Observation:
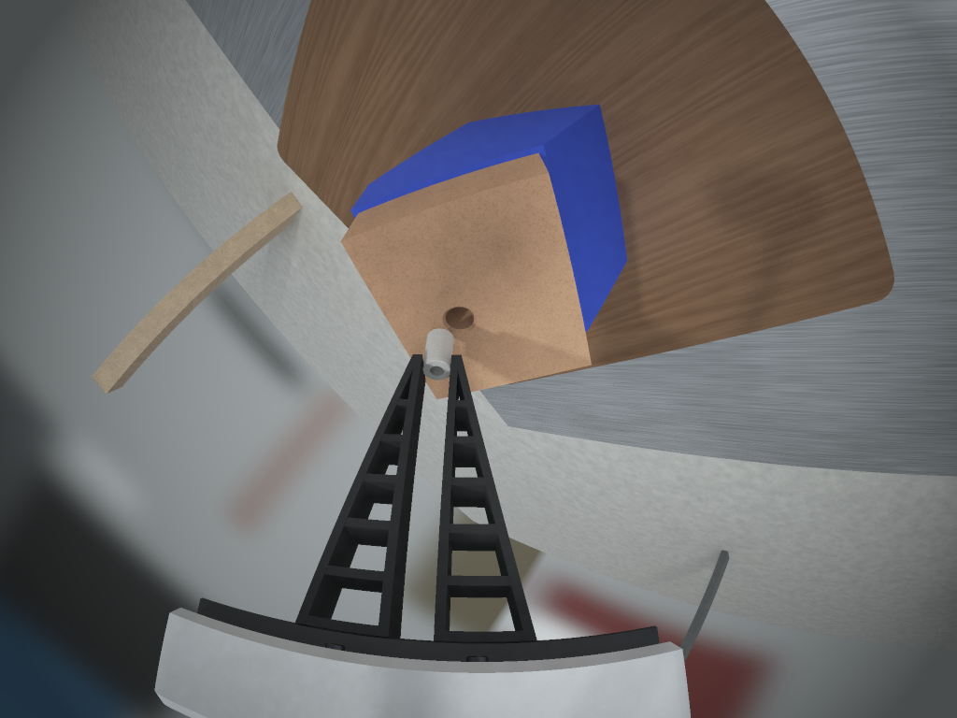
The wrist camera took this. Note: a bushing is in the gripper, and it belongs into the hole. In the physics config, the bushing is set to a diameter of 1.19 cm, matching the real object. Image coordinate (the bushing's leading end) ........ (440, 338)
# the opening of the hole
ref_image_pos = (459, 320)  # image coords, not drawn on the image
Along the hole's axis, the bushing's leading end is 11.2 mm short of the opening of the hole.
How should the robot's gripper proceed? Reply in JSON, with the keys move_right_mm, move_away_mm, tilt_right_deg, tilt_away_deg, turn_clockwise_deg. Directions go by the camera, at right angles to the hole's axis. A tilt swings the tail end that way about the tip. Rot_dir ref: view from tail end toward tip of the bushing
{"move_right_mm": 7.9, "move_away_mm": -2.5, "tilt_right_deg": 0, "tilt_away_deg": 0, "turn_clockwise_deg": 0}
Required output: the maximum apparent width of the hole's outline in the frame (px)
29 px
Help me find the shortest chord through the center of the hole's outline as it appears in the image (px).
22 px
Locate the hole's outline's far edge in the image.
(458, 330)
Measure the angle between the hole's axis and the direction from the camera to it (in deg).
39 deg
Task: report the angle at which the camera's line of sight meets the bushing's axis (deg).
42 deg
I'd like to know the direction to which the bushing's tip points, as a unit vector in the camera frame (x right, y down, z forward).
[0.00, -0.70, 0.71]
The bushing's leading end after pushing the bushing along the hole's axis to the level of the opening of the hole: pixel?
(442, 322)
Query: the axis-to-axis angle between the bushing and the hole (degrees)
0 deg
